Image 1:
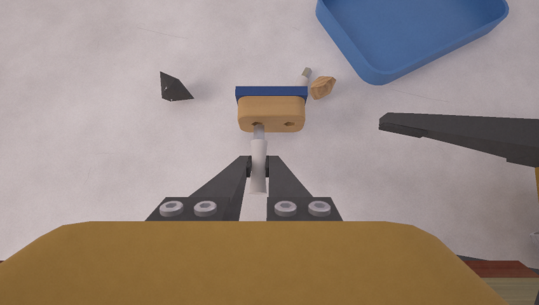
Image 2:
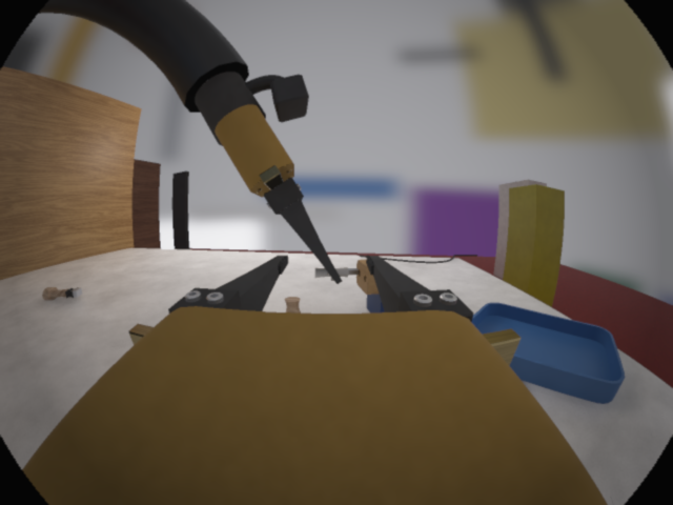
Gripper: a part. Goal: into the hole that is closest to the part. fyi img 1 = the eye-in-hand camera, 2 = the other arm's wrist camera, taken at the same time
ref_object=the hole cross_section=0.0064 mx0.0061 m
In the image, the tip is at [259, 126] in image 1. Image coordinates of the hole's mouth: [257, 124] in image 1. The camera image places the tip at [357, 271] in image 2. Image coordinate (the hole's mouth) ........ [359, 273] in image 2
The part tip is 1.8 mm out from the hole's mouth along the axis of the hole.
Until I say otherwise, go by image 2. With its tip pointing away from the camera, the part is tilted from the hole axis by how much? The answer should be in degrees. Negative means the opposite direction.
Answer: -1
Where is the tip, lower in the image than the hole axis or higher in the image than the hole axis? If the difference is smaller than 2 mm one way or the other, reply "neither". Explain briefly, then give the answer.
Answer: Tip at [357, 271], hole at [359, 273]
Gap along the axis ≈ 1.8 mm
Pushed straight in, it lands at [359, 271]
Its miss has a component of 1.4 px toward the top of the picture
Scale that way ≈ 1.15 px/mm
Offset = 1.4 / 1.15 = 1.2 mm
So: neither
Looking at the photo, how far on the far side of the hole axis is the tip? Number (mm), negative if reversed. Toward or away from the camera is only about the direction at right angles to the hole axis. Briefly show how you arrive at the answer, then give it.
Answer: Image 2: tip at [357, 271], hole at [359, 273]
Image 1: tip at [259, 126], hole at [257, 124]
Let g be the gap along the axis, d the offset away from image 2's camera, and s the offset downward in image 2
s ≈ -1.3 mm
In image 2 it looks 1.3 mm out along the axis: 0.97 g + 0.26 d = 1.3
In image 1 it looks 1.1 mm across the axis (right is positive): -0.96 d + 0.3 s = 1.1
Solving: g = 1.8 mm, d = -1.6 mm
So: -1.6
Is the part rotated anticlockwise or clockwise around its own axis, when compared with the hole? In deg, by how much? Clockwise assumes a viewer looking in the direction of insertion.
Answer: Unclear from this view: probably between 20° clockwise and 15° anticlockwise. I'd look again from closer, or from another side.
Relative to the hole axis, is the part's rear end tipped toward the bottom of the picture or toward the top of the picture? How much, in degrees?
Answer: 0°
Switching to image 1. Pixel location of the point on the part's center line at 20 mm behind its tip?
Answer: [258, 161]
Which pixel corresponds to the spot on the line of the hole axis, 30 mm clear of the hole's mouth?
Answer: [256, 177]
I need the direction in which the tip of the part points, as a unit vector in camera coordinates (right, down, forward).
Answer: [0.02, -0.95, 0.30]
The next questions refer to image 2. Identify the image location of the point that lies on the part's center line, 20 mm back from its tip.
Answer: [334, 272]
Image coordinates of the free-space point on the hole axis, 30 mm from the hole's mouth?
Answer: [324, 274]
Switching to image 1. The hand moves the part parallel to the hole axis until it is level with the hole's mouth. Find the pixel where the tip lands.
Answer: [259, 123]
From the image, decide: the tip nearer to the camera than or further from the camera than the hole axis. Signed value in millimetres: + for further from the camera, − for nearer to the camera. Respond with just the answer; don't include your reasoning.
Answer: -1.7
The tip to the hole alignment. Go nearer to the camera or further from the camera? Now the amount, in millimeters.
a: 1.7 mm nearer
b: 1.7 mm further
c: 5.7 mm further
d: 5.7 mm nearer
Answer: b
